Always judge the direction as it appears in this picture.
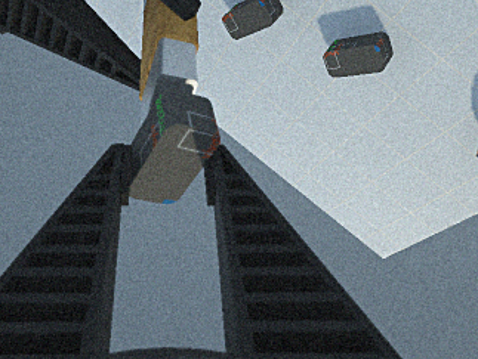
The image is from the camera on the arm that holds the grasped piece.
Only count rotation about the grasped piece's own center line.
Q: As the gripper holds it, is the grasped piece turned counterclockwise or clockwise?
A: clockwise
